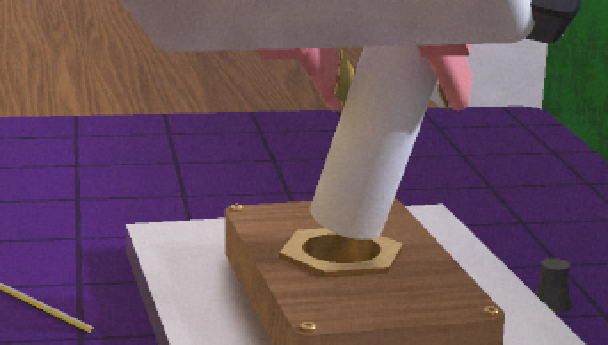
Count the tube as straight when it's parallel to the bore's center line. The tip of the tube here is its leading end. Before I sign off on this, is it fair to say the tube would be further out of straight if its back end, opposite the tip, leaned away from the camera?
No
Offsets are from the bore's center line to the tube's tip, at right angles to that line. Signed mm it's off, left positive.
-1.5 mm
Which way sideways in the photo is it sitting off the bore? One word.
right
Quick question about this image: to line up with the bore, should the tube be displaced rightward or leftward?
It should be displaced leftward.
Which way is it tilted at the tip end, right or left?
left
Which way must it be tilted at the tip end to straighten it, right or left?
right
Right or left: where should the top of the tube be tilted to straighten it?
left
